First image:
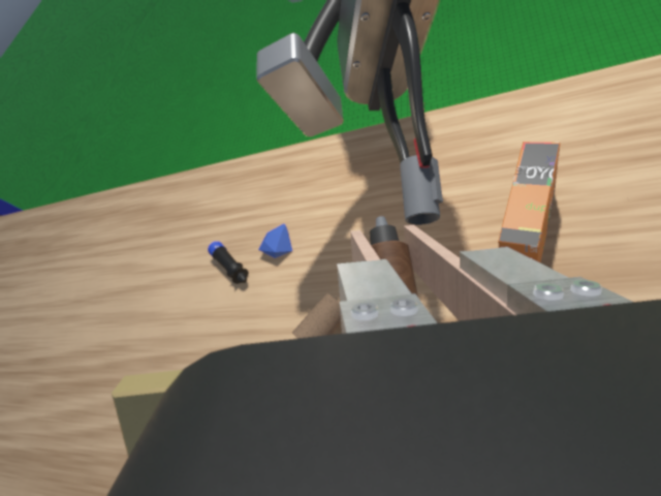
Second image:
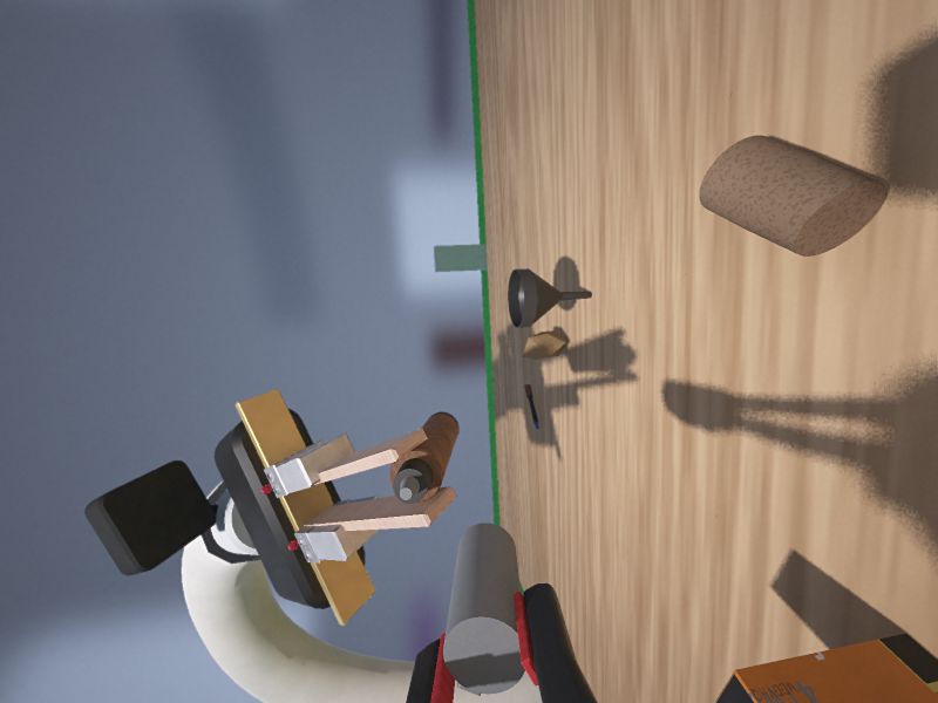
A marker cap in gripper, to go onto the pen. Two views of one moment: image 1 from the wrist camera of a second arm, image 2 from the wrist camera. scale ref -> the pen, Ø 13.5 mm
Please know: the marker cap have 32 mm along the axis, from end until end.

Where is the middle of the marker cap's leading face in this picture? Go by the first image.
x=422, y=219

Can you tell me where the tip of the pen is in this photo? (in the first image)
x=380, y=218

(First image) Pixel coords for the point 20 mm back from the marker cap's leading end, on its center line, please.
x=418, y=183

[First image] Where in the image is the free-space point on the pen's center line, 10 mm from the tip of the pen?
x=377, y=199

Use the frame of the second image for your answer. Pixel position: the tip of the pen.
x=405, y=494

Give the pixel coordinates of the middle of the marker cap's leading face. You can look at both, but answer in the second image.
x=487, y=549

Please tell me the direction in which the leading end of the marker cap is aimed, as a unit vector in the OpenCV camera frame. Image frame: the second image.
[0.09, -0.09, 0.99]

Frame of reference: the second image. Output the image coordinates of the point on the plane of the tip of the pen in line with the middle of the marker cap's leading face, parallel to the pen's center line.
x=487, y=540

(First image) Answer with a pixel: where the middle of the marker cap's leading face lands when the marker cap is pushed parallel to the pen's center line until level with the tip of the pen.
x=424, y=228

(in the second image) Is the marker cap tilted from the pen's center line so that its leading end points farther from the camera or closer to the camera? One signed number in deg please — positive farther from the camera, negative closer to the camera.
-5.7

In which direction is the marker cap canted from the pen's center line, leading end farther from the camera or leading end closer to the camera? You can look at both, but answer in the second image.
Closer

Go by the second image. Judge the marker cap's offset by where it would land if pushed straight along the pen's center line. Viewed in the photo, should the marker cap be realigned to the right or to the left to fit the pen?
Left

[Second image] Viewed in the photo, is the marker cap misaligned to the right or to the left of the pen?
Right

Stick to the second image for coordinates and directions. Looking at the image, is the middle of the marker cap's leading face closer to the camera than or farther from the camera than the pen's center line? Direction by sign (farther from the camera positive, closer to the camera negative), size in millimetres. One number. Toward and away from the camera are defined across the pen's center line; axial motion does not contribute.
7.6

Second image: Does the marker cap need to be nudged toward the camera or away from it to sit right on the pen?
Toward it

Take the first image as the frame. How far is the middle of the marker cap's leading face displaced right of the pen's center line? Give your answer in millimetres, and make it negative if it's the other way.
19.6

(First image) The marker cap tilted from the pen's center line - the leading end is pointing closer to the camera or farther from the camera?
Farther

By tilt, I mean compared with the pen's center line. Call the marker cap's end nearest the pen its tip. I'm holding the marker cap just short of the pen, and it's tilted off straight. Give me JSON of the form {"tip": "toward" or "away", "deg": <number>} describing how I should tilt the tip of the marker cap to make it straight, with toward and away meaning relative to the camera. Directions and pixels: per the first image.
{"tip": "toward", "deg": 2.4}
